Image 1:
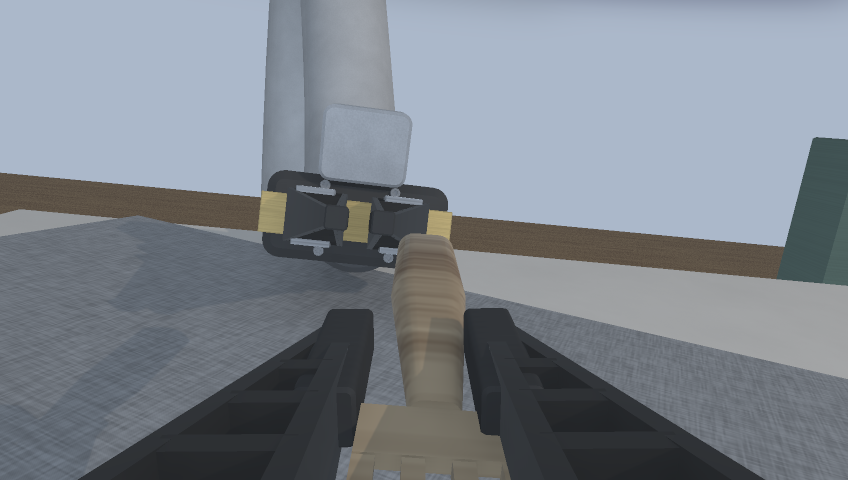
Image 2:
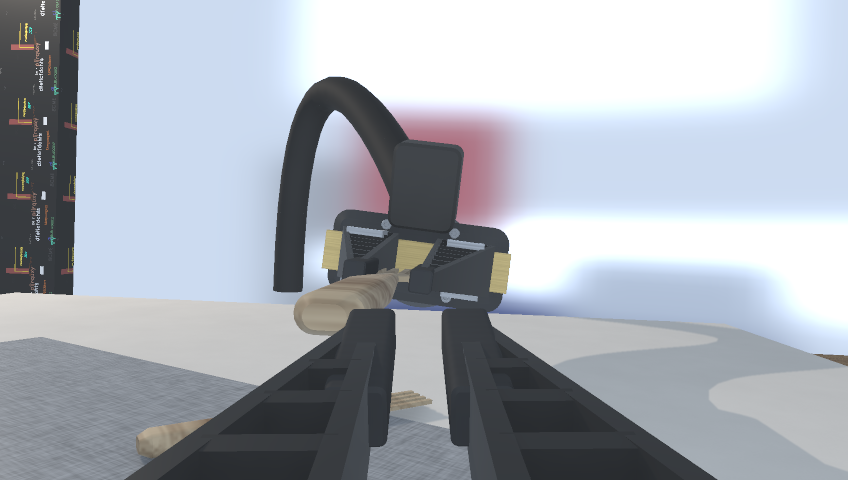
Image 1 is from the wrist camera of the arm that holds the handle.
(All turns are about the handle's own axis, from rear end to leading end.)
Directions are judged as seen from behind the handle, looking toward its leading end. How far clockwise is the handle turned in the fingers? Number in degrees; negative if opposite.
5
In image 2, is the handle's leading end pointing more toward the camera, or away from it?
Toward
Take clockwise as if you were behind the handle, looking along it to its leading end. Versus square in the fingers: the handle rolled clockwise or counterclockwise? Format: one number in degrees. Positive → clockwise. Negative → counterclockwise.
5
